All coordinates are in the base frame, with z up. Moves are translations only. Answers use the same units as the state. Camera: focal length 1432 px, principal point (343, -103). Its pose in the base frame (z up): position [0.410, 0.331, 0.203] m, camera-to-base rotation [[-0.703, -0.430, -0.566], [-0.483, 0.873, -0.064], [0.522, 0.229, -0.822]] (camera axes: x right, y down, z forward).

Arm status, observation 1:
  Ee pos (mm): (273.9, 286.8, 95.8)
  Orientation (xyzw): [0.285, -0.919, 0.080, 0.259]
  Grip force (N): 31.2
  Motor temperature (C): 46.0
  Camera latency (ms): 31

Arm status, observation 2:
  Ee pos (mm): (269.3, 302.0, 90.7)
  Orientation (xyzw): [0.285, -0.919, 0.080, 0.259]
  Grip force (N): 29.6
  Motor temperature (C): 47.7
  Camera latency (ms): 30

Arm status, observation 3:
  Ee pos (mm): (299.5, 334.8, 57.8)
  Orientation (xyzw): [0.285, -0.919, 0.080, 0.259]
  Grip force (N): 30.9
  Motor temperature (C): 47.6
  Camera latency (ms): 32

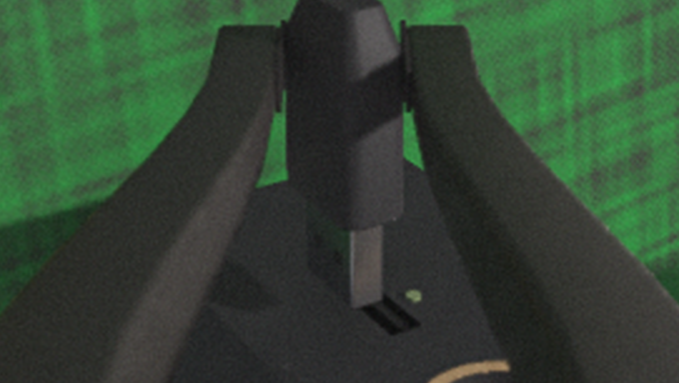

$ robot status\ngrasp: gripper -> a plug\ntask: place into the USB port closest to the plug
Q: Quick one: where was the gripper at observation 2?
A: (269.3, 302.0, 90.7)

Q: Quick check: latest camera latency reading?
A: 32 ms

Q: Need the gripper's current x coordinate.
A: 299.5 mm

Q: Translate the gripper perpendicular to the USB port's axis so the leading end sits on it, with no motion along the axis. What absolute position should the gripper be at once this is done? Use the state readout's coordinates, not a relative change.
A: (295.4, 332.0, 59.1)
